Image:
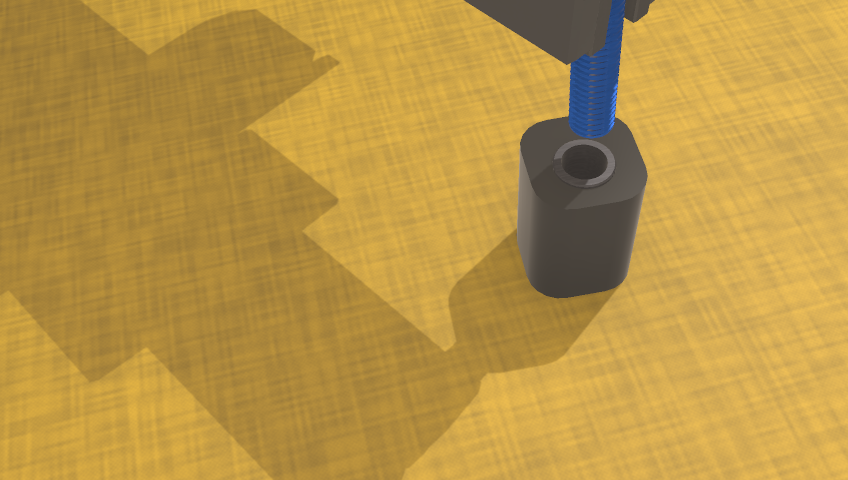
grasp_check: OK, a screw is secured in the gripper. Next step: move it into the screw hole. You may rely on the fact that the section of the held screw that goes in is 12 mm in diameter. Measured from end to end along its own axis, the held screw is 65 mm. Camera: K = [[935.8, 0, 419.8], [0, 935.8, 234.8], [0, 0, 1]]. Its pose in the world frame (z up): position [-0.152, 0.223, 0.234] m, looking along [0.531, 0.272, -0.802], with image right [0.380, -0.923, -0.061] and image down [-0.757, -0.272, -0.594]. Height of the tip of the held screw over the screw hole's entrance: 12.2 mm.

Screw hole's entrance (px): (584, 161)
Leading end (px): (591, 122)
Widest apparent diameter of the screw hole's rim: 47 px
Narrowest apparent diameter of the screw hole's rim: 35 px
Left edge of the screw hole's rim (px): (561, 159)
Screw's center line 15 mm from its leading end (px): (593, 80)
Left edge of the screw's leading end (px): (568, 120)
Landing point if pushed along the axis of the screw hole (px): (587, 153)
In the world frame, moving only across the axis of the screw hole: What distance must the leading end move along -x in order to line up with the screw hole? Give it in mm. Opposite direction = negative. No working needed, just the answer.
3
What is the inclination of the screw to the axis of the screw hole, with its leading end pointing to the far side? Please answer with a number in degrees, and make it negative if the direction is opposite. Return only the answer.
1
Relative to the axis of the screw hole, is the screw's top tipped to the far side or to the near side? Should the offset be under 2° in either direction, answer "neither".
neither
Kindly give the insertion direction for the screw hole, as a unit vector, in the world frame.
[0.00, 0.00, -1.00]
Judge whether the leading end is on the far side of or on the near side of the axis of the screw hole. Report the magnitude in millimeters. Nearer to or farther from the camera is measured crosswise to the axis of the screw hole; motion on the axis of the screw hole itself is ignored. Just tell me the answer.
3 mm to the far side
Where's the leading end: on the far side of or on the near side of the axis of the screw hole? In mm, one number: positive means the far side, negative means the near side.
3
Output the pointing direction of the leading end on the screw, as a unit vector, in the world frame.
[0.02, -0.04, -1.00]
